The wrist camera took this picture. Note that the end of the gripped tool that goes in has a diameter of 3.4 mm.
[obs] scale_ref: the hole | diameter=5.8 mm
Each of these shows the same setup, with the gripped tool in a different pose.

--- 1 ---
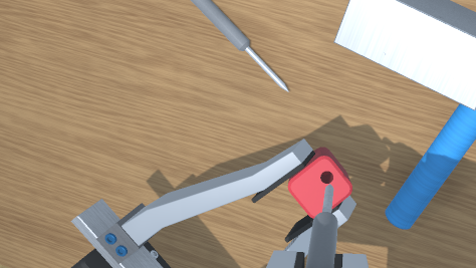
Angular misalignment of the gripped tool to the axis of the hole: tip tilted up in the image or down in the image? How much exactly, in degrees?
up, 11°
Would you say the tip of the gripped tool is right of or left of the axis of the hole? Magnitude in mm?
right, 1 mm
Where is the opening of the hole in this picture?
(327, 177)

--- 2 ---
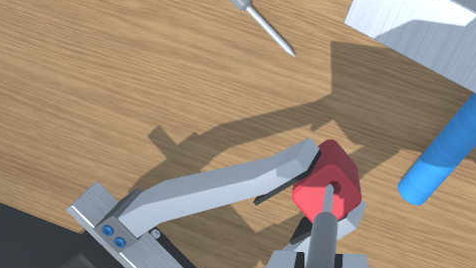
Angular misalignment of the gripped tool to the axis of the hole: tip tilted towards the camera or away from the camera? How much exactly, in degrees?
0°
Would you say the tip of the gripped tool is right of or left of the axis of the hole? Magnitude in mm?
left, 2 mm
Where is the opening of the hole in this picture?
(334, 187)

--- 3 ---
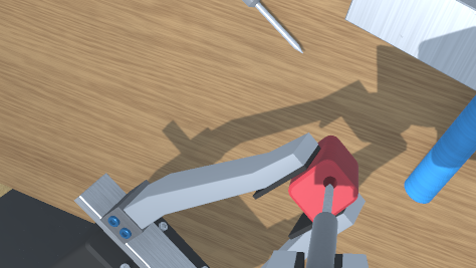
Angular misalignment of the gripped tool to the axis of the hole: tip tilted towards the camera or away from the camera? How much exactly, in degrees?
0°
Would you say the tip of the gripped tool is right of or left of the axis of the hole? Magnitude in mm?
0 mm
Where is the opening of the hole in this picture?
(330, 182)

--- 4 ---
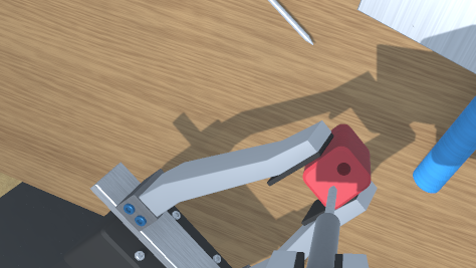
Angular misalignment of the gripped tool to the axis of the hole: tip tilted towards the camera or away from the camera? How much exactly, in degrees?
0°
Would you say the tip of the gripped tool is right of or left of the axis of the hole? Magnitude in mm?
left, 4 mm
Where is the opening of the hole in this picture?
(343, 169)

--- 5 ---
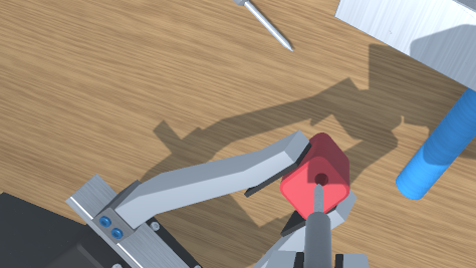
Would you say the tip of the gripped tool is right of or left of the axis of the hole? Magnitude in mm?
left, 1 mm
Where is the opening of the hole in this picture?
(321, 179)

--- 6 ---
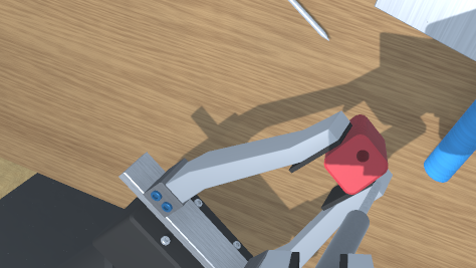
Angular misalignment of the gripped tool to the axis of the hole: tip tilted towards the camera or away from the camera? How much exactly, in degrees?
towards, 1°
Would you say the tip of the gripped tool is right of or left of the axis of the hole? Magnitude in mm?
right, 7 mm
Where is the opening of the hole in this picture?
(362, 156)

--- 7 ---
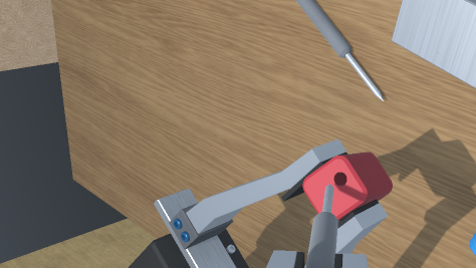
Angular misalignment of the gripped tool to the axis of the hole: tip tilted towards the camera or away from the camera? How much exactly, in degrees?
away, 16°
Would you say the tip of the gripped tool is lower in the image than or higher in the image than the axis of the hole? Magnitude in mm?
lower, 1 mm
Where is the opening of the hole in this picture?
(340, 178)

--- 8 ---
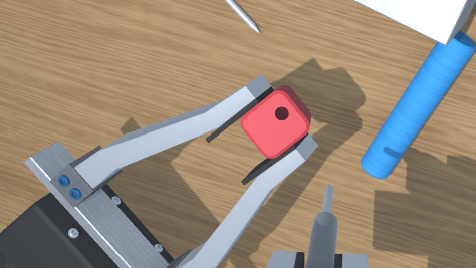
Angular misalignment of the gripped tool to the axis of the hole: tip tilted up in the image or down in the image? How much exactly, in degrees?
up, 9°
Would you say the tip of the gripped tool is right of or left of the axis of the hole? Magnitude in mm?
right, 20 mm
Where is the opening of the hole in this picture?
(281, 113)
